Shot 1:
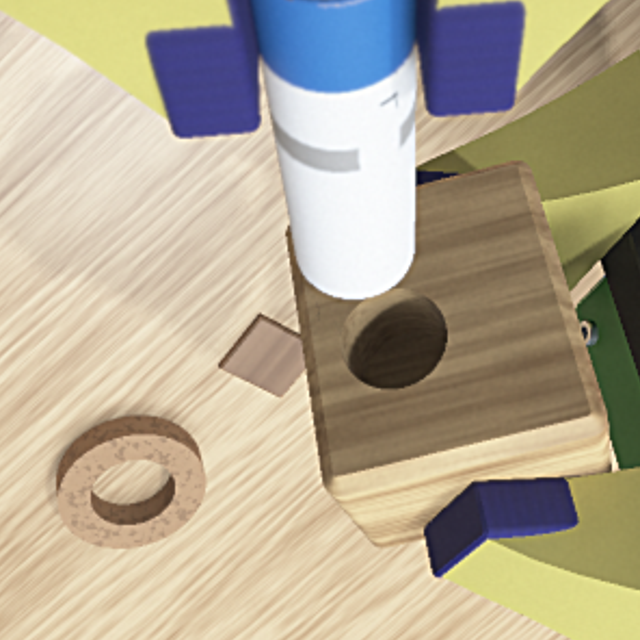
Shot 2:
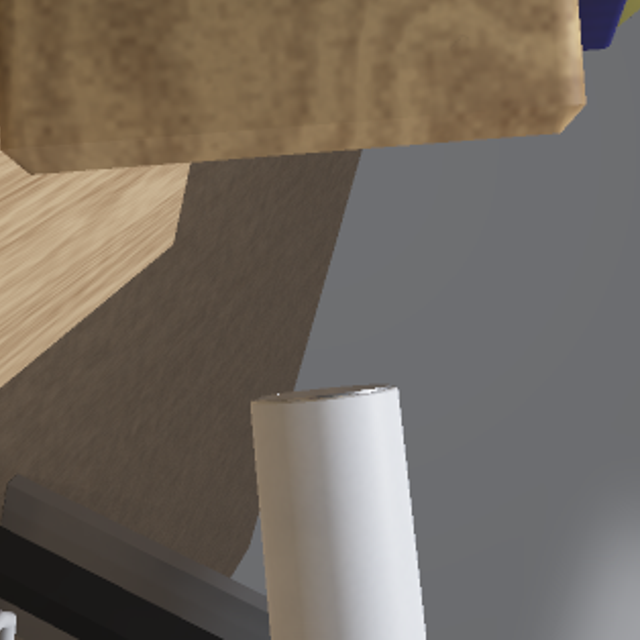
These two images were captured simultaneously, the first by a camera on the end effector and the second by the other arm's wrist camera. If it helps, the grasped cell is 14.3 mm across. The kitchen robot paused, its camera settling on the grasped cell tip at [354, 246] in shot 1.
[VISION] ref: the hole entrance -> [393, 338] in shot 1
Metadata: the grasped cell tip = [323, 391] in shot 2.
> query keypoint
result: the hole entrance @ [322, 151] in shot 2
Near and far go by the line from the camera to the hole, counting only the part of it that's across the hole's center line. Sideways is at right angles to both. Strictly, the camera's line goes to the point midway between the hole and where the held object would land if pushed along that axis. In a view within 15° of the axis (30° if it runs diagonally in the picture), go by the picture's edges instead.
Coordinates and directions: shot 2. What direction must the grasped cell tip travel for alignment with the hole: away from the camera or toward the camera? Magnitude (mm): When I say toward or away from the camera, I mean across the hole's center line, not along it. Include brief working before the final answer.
Shot 2: tip at [323, 391], hole at [322, 151]
Shot 1: tip at [354, 246], hole at [393, 338]
Let g be the gap along the axis, d the offset away from shot 2's camera, and s the offset to the right in shot 2
s ≈ -1.7 mm
In shot 2 it looks 23.1 mm out along the axis: 1.0 g = 23.1
In shot 1 it looks 0.5 mm across the axis (right is positive): -0.98 d - 0.21 s = 0.5
Solving: g = 23.1 mm, d = -0.1 mm
Final answer: Away, 0.1 mm
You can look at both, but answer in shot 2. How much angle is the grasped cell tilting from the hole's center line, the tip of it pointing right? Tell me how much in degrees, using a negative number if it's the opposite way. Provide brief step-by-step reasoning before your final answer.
Tip at [323, 391]
20 mm back along its center line: [345, 611]
If it were straight, that would be at [339, 598]
The difference has a component of 5.0 px right
At about 10.56 px/mm, that's 5.0 / 10.56 = 0.5 mm
Its back end leans asin(0.5 / 20) = 1° that way, so its tip points left
Final answer: -1
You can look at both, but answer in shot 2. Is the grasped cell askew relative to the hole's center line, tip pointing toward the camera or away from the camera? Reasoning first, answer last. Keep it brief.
Tip at [323, 391]
20 mm back along its center line: [345, 611]
If it were straight, that would be at [339, 598]
The difference has a component of 17.4 px toward the camera
At about 4.78 px/mm, that's 17.4 / 4.78 = 3.6 mm
Its back end leans asin(3.6 / 20) = 10° that way, so its tip points away from the camera
Final answer: Away
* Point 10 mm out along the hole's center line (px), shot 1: [378, 306]
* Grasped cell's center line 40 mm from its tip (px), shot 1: [335, 20]
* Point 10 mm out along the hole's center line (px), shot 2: [330, 254]
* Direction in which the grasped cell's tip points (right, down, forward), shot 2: [-0.10, -0.98, 0.19]
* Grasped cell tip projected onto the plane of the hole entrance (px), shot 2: [304, 153]
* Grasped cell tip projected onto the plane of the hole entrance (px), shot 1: [392, 326]
